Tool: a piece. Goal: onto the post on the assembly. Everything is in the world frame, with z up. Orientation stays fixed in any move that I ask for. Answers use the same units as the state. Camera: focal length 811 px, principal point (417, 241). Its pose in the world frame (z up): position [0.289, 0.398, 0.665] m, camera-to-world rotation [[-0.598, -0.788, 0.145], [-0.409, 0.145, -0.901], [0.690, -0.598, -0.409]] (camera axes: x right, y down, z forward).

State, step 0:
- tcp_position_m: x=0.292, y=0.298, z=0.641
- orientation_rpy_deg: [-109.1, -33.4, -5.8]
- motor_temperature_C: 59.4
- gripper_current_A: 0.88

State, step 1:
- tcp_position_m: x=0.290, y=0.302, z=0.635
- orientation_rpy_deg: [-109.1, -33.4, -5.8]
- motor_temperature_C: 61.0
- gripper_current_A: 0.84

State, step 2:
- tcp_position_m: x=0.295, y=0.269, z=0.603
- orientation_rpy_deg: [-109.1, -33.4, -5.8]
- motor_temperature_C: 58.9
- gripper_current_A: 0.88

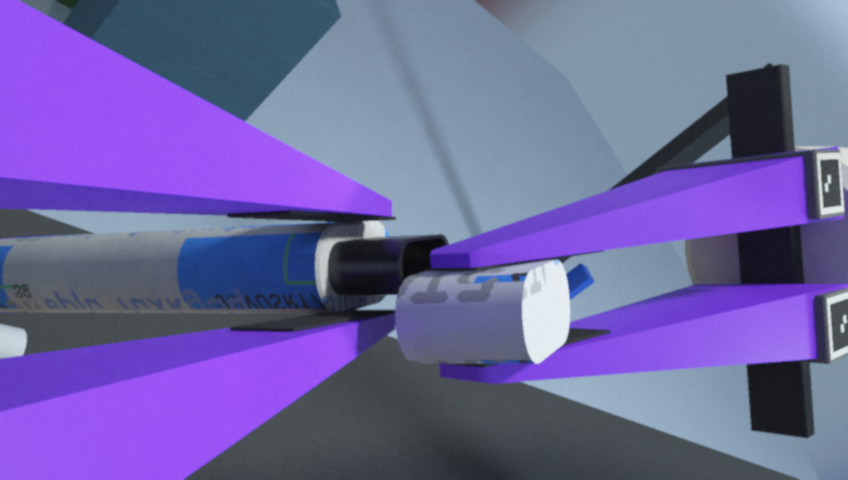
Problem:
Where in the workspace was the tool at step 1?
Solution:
x=0.290, y=0.302, z=0.635
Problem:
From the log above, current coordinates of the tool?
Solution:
x=0.295, y=0.269, z=0.603
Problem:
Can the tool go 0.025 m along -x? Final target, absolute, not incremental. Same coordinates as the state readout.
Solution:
x=0.270, y=0.269, z=0.603
